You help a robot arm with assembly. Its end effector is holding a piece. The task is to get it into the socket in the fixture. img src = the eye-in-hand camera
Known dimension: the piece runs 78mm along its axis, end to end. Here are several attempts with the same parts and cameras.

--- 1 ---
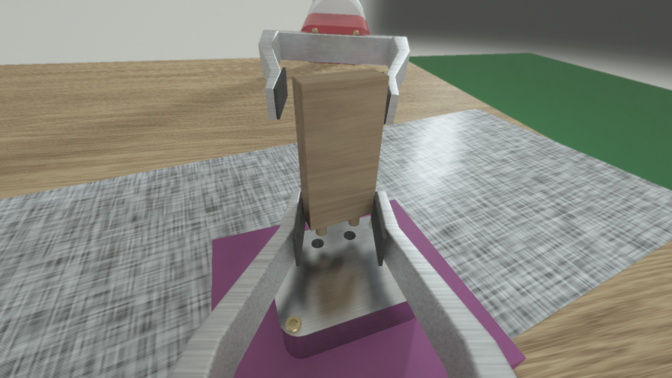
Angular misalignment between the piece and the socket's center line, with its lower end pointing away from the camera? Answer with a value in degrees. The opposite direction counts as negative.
-1
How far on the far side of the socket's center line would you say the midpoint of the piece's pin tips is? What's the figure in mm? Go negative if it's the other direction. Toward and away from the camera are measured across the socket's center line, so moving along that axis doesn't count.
-0.1
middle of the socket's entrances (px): (333, 239)
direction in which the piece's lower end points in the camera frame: [-0.01, 0.80, 0.60]

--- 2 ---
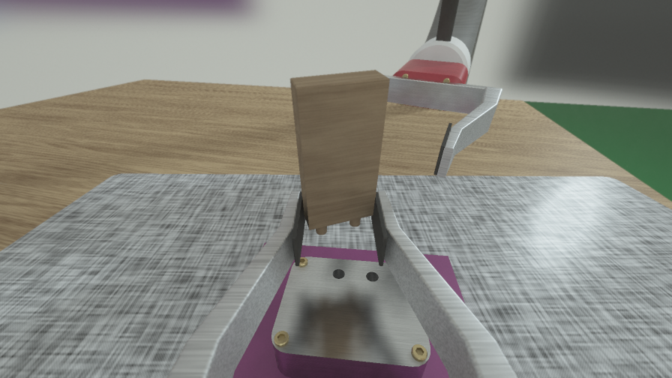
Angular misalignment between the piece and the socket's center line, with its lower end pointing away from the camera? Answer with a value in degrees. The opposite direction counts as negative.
7
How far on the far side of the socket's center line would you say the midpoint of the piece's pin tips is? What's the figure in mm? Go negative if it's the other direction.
8.6
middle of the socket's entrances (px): (355, 275)
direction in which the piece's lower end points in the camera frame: [0.00, 0.77, 0.63]

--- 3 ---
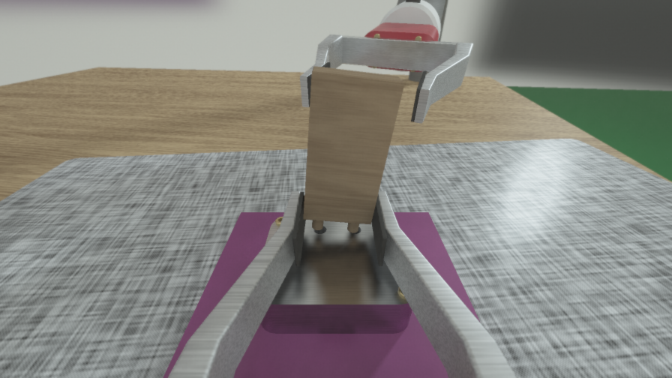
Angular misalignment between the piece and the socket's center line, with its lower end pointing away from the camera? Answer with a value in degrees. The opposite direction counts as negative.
0
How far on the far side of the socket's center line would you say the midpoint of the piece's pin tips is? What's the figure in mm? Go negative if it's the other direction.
-2.1
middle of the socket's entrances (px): (337, 229)
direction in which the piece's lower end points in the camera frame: [-0.11, 0.83, 0.55]

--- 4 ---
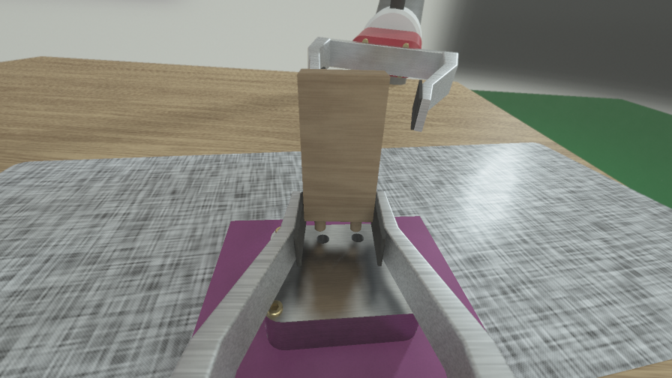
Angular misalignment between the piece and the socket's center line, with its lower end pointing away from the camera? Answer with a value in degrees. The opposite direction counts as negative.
-1
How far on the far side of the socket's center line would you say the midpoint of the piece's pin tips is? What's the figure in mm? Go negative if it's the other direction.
1.5
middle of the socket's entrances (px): (340, 238)
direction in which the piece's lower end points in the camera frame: [-0.02, 0.84, 0.54]

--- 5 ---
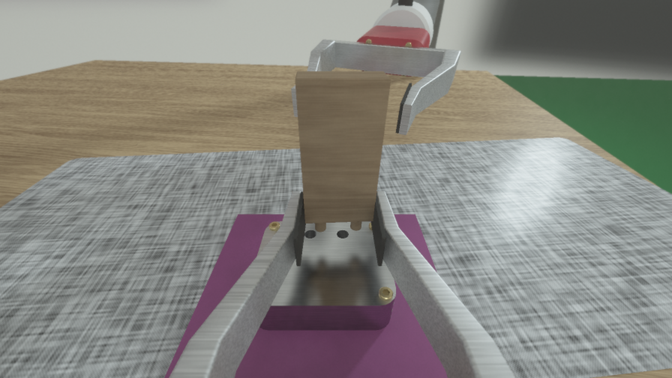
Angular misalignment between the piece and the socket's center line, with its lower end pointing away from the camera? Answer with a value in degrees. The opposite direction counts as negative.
0
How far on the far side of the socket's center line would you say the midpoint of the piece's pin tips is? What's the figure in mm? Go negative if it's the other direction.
-8.3
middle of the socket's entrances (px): (326, 234)
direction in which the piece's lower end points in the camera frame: [-0.01, 0.81, 0.59]
